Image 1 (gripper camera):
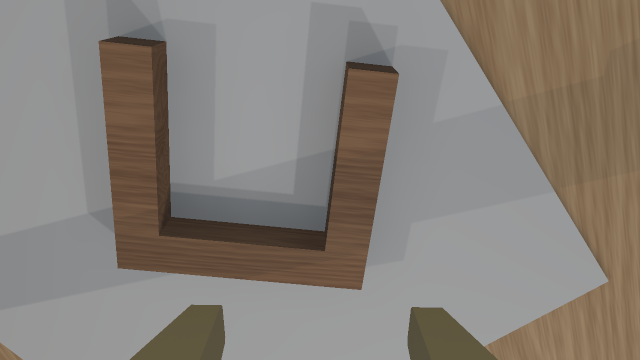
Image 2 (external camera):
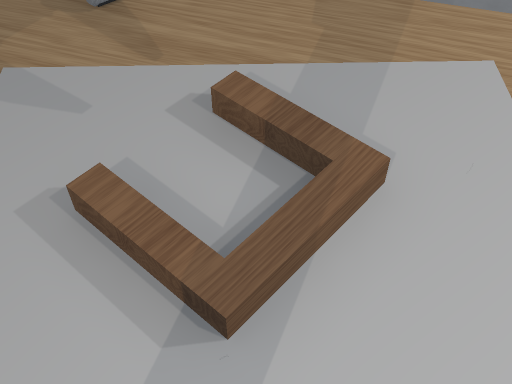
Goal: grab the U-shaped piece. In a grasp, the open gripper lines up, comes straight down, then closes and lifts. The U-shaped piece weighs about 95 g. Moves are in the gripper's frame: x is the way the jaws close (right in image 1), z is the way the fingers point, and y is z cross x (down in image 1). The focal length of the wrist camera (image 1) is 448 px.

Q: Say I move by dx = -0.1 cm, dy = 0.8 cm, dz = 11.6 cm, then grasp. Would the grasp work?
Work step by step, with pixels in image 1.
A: Open fingertips: (267, 181) and (365, 182)
Their height above the table: 1.2 cm
Way in: a finger hits the U-shaped piece at (367, 179).
Answer: No

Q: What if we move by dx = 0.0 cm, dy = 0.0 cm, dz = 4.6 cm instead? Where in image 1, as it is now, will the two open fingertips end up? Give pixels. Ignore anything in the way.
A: (248, 236) and (386, 238)

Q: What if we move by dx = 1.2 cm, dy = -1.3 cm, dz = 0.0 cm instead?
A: (265, 282) and (458, 285)

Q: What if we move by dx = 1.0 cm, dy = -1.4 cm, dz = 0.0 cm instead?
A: (258, 279) and (452, 281)

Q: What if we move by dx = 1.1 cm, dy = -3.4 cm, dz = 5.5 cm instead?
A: (278, 141) and (420, 143)
